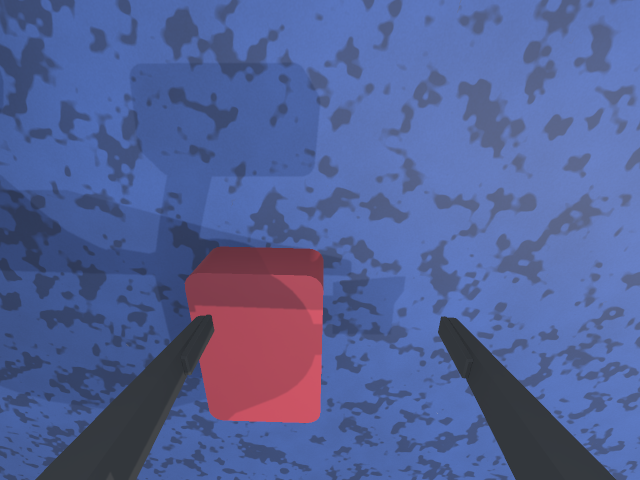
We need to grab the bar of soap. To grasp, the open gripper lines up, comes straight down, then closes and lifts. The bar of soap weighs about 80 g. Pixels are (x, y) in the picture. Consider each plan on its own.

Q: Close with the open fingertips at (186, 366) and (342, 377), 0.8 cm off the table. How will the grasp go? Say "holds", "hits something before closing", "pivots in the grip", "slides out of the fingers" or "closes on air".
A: holds

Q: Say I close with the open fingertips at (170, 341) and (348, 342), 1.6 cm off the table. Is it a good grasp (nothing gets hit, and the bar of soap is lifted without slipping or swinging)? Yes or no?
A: Yes

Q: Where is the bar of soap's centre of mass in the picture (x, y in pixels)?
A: (265, 337)

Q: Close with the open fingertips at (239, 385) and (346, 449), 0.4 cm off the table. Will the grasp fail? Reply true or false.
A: true

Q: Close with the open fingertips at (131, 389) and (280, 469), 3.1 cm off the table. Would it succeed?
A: No.

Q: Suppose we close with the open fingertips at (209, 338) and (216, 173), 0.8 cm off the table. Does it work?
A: No.

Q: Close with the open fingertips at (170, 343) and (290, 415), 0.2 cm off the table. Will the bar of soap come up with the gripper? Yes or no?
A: No

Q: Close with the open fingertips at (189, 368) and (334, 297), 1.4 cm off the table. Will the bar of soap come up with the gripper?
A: Yes.

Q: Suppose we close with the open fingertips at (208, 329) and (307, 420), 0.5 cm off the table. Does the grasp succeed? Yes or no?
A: No

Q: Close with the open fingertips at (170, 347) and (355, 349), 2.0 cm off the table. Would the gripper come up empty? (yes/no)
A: no

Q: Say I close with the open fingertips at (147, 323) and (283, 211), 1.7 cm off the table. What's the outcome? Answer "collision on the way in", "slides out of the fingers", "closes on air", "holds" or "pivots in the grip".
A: slides out of the fingers

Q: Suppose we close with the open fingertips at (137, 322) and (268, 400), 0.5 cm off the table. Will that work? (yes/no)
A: no
